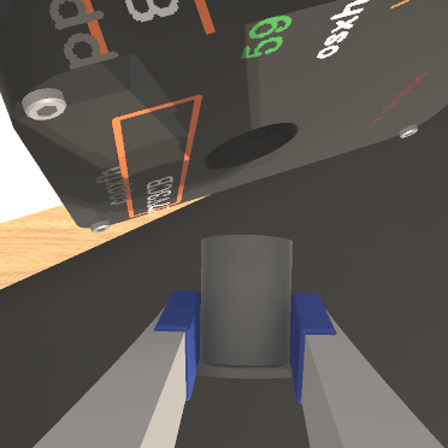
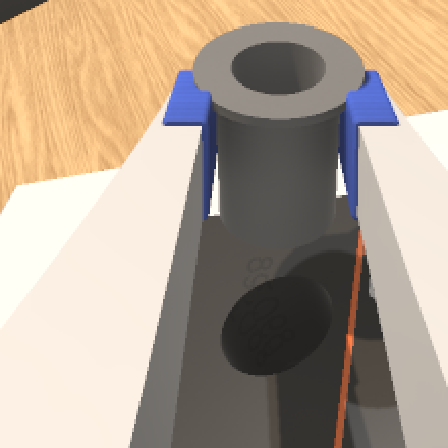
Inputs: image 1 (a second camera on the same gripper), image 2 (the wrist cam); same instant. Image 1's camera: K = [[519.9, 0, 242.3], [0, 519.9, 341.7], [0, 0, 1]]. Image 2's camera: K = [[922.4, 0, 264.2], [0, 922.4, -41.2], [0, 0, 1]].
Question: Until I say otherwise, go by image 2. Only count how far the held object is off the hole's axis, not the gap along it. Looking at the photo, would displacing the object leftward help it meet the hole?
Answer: Yes

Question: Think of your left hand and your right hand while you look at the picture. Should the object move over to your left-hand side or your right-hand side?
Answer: It should move over to the left-hand side.

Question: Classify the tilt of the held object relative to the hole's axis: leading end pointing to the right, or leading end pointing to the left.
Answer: left

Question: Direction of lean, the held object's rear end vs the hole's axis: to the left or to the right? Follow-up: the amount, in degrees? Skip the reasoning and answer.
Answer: right, 19°

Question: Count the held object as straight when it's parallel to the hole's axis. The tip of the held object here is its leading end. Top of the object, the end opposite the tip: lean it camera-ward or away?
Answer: Away

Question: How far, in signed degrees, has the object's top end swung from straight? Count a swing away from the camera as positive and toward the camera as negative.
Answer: -8°

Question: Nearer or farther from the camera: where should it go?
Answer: nearer

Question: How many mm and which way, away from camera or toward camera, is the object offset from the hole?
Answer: 8 mm away from the camera.
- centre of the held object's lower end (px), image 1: [247, 241]
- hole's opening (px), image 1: [250, 147]
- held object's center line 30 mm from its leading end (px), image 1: [244, 356]
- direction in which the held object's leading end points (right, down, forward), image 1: [0.02, -1.00, -0.05]
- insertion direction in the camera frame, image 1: [-0.33, -0.94, -0.06]
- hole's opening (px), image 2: [276, 323]
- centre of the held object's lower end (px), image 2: [277, 206]
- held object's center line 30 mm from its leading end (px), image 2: [278, 83]
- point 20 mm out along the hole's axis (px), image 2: [240, 252]
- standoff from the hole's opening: 19 mm
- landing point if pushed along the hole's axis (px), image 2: [309, 273]
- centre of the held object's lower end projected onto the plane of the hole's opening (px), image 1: [222, 170]

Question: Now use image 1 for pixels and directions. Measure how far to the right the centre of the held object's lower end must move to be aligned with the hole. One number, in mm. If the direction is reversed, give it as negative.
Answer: 8

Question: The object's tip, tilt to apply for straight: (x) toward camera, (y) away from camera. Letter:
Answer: x

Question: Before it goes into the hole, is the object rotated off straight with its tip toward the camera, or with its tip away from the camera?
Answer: It's rotated with its tip away from the camera.

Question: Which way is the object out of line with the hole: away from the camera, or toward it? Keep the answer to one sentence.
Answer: It is out of line away from the camera.

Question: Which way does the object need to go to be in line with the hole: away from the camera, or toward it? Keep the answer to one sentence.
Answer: It needs to go toward the camera.
